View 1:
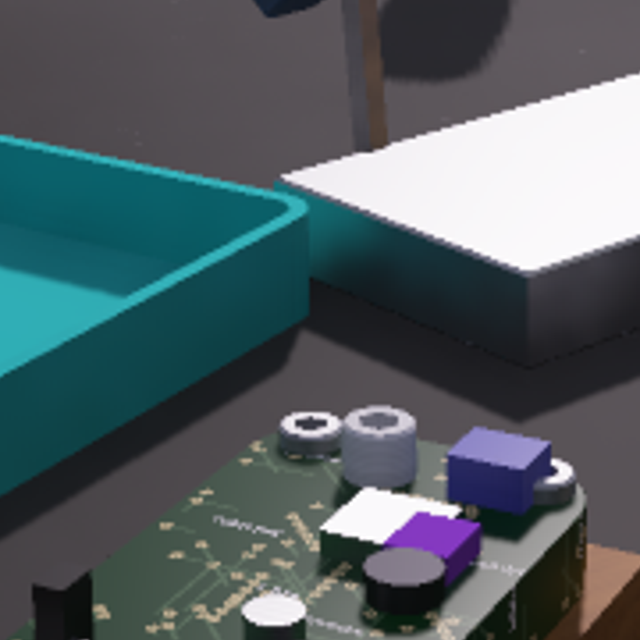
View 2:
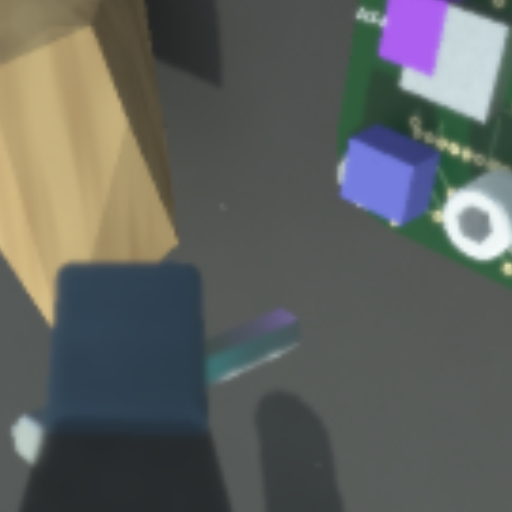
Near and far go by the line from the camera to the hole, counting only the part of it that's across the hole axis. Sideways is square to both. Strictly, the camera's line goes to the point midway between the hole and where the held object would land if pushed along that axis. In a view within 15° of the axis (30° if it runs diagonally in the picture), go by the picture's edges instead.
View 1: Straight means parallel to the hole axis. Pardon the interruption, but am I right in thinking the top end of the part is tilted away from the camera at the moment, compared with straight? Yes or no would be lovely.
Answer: No
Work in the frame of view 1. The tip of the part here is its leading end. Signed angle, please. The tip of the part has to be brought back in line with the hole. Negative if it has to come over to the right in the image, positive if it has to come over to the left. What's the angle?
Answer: 4°
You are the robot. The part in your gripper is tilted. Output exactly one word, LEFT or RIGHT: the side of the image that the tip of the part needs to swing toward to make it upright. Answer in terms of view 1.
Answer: LEFT
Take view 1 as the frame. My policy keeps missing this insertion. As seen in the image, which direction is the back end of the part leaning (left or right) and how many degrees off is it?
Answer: Left, 4 degrees
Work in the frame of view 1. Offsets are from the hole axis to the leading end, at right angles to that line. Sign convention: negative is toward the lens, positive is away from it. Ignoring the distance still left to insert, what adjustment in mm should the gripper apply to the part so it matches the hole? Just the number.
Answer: 1.1
